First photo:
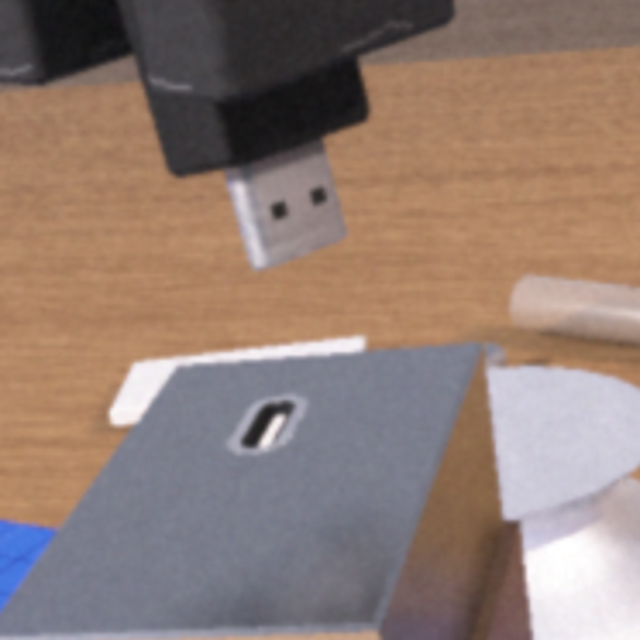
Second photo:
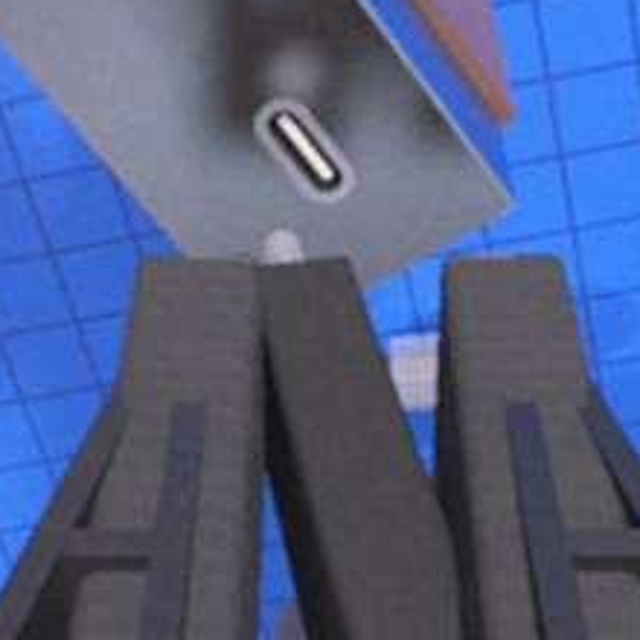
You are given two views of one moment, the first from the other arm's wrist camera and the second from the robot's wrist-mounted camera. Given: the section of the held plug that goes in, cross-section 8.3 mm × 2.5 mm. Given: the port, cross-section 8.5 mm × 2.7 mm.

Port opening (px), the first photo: (268, 424)
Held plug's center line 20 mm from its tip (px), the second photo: (334, 455)
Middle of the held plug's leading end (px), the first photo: (300, 253)
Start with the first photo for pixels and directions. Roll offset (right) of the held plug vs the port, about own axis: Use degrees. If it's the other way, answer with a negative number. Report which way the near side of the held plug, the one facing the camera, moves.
-35
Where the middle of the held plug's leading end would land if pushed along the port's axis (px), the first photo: (326, 407)
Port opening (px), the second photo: (305, 152)
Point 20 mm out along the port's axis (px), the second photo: (302, 296)
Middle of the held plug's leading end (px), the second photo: (281, 276)
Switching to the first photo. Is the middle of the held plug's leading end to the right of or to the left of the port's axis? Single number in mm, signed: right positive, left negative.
4.3
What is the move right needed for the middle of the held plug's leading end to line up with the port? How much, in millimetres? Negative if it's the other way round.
-4.3
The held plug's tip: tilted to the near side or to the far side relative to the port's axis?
Near side
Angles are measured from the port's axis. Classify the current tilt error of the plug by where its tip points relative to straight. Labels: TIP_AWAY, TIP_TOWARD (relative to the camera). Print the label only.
TIP_TOWARD
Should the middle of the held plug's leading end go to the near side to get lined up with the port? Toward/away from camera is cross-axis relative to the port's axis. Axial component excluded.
Yes
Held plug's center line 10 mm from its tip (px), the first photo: (260, 103)
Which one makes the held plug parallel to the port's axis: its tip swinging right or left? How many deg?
6° left
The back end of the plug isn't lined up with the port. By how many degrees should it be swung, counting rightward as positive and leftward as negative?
+6°
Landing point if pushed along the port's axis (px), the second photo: (284, 197)
